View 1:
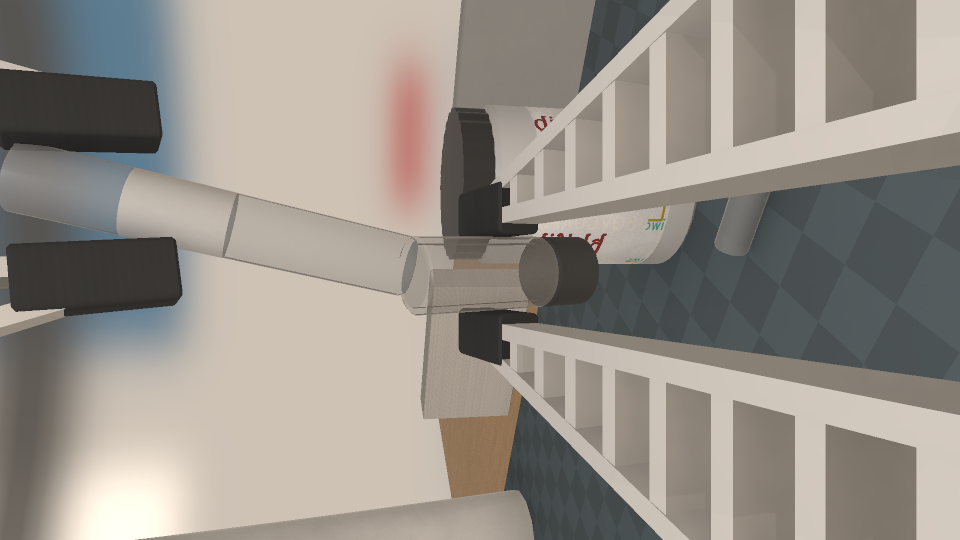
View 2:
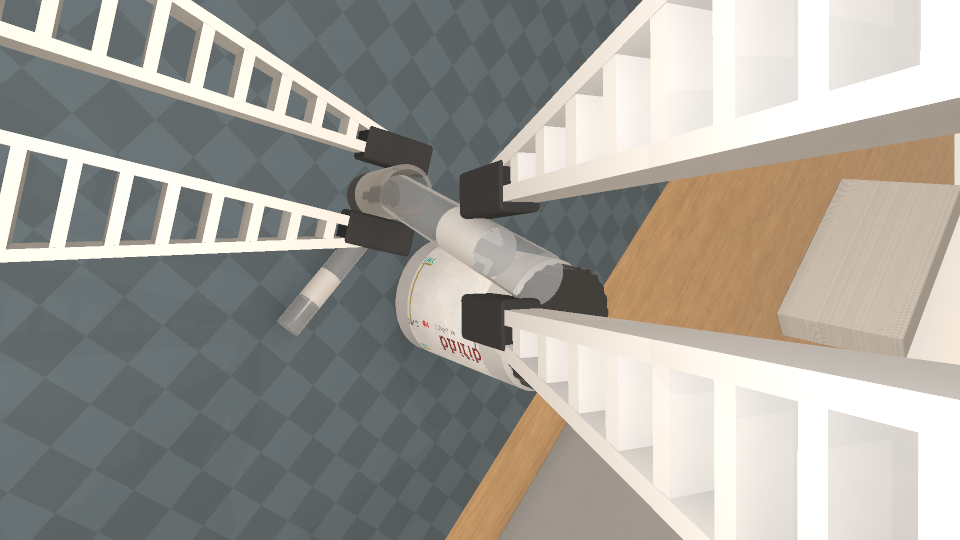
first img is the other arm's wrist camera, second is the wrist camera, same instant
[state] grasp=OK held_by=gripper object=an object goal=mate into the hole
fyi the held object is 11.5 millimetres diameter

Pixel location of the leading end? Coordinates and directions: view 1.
(409, 266)

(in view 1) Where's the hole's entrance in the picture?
(413, 276)

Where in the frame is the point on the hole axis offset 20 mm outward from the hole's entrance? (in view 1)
(312, 279)

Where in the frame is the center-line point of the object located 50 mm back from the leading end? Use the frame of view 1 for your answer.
(117, 199)

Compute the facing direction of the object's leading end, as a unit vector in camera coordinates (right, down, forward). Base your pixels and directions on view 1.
[0.93, 0.22, 0.30]

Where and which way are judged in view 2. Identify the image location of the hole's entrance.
(407, 191)

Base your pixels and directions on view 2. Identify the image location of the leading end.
(397, 194)

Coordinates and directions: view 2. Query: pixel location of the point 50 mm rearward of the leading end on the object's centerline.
(499, 255)

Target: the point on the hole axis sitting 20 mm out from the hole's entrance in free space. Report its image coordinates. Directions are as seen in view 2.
(432, 188)

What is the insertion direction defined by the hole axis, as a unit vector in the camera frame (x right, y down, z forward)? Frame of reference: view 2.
[-0.42, -0.08, 0.90]

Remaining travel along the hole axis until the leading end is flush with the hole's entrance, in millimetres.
2.5 mm

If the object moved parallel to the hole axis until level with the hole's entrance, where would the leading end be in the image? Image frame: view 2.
(394, 194)

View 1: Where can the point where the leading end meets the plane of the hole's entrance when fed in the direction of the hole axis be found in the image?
(421, 266)

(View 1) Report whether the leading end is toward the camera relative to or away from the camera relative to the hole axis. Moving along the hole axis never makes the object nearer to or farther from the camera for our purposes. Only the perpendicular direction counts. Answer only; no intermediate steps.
Toward

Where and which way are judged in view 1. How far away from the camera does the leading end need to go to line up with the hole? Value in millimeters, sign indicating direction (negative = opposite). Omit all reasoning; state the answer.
3.5

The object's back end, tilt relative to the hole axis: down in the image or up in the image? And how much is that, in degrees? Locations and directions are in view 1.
Up, 14 degrees

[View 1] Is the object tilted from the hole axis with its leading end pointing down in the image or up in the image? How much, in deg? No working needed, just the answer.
Down, 14 degrees

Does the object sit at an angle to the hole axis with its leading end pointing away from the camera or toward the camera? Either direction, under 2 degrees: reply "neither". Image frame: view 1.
Toward

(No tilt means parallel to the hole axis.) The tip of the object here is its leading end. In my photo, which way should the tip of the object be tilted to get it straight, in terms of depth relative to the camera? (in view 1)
Away from the camera

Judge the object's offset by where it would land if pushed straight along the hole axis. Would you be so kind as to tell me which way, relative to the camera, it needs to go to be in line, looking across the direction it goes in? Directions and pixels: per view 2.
Away from the camera
